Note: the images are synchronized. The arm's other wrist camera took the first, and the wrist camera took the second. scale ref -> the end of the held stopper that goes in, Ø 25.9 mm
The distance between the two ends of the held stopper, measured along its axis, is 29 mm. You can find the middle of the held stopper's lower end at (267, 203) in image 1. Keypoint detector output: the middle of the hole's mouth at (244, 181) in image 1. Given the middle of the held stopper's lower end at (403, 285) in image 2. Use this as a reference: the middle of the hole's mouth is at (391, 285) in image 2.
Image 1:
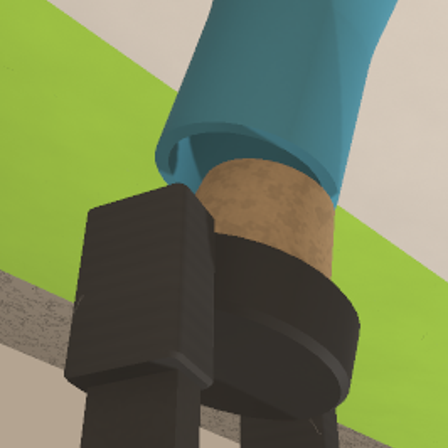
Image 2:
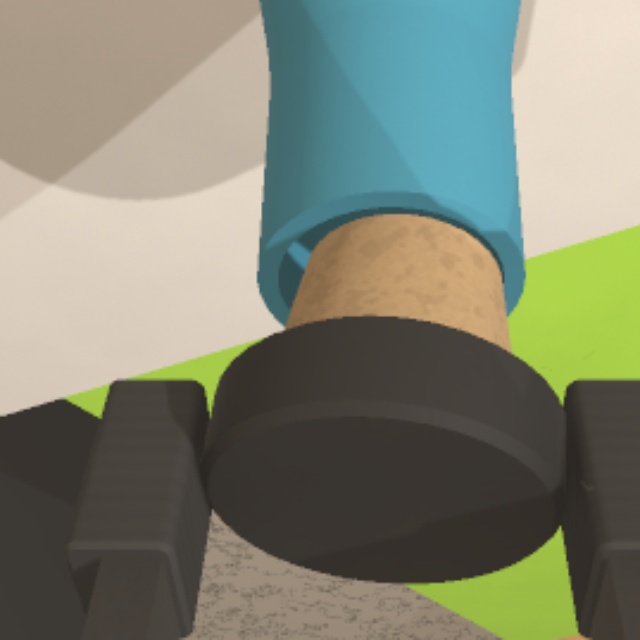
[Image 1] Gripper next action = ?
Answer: Tilt the held stopper's tail end 6° to the far side, pivoting on its leading end. Move the held stopper 4.6 mm left and 1.3 mm to the far side. Then slide it straight in.
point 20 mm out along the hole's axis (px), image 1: (211, 288)
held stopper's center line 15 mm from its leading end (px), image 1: (244, 281)
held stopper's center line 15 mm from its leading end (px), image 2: (392, 395)
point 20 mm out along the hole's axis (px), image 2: (391, 432)
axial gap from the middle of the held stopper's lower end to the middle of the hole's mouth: 3.6 mm
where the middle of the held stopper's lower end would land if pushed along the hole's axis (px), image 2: (403, 260)
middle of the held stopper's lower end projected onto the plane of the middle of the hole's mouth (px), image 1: (272, 185)

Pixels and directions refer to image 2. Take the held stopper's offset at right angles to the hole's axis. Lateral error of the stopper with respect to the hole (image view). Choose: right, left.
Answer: Right

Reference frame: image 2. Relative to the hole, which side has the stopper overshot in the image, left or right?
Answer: Right

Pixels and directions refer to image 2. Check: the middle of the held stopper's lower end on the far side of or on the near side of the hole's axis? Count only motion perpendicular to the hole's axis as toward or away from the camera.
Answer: near side

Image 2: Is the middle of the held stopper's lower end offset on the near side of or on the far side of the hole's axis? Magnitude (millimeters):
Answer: near side, 4.6 mm
